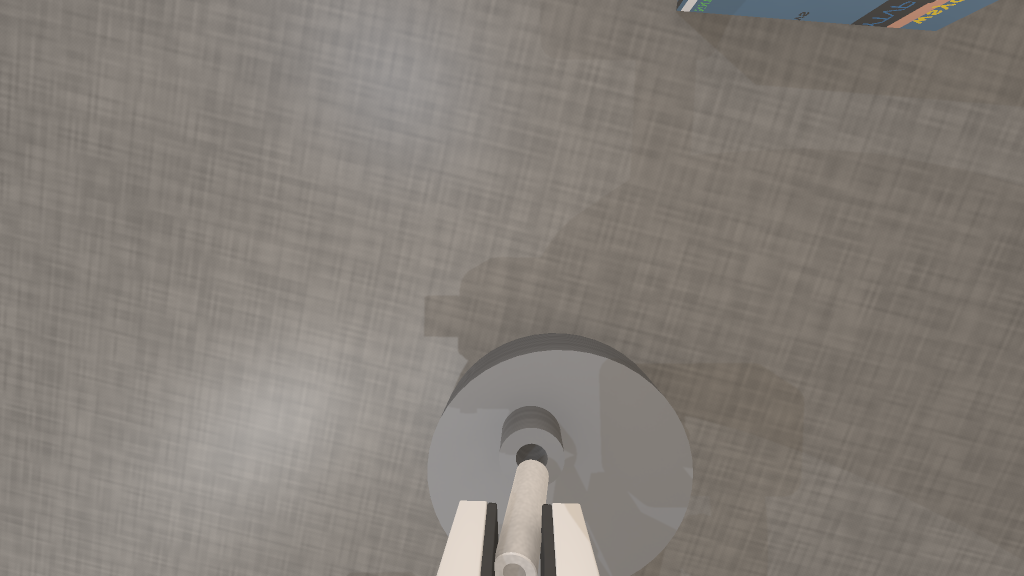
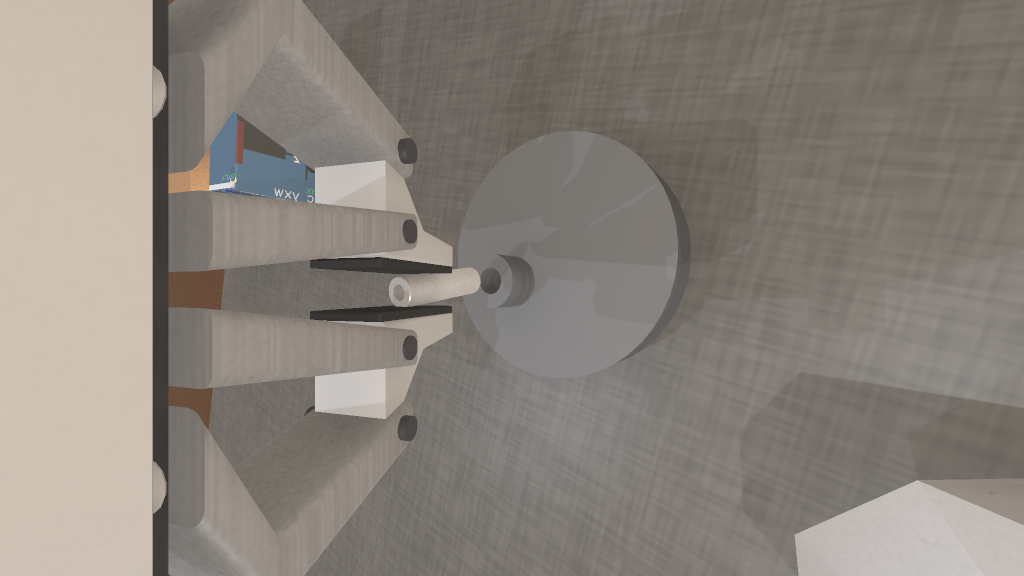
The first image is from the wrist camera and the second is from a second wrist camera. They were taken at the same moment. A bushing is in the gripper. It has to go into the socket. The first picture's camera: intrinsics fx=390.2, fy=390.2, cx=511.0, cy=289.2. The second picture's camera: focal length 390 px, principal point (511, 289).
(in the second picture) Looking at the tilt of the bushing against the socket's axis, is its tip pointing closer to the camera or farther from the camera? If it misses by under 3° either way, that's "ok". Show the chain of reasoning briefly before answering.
If it were straight, the bushing would be seen about 41° from end-on
It's seen about 40° from end-on
Its back end leans 41 - 40 = 1° closer to the camera, so its tip points farther from the camera
So: ok
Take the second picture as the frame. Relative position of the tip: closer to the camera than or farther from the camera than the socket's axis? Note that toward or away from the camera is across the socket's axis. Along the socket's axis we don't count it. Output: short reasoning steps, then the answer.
The second picture: tip at (470, 280), socket at (490, 280)
The first picture: tip at (532, 474), socket at (531, 458)
Let g be the gap along the axis, d the offset away from the second picture's camera, and s the offset downward in the second picture
s ≈ 0.0 mm
In the second picture it looks 5.9 mm out along the axis: 0.61 g + 0.79 d = 5.9
In the first picture it looks 3.5 mm out along the axis: 0.53 g - 0.85 d - 0.06 s = 3.5
Solving: g = 8.3 mm, d = 1.1 mm
So: farther
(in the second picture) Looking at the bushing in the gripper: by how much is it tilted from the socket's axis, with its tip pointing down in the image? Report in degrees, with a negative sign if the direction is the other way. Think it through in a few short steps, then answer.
Tip at (470, 280)
20 mm back along its center line: (419, 289)
If it were straight, that would be at (417, 278)
The difference has a component of 10.3 px down in the image
At about 3.99 px/mm, that's 10.3 / 3.99 = 2.6 mm
Its back end leans asin(2.6 / 20) = 7° that way, so its tip points up in the image
So: -7
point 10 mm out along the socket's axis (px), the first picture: (532, 483)
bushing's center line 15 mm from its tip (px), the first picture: (523, 522)
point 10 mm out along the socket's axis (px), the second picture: (469, 280)
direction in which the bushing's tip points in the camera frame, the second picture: [0.55, -0.13, 0.83]
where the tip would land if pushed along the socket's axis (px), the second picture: (487, 280)
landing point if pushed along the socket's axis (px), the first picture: (531, 454)
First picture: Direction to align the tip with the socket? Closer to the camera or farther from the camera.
farther
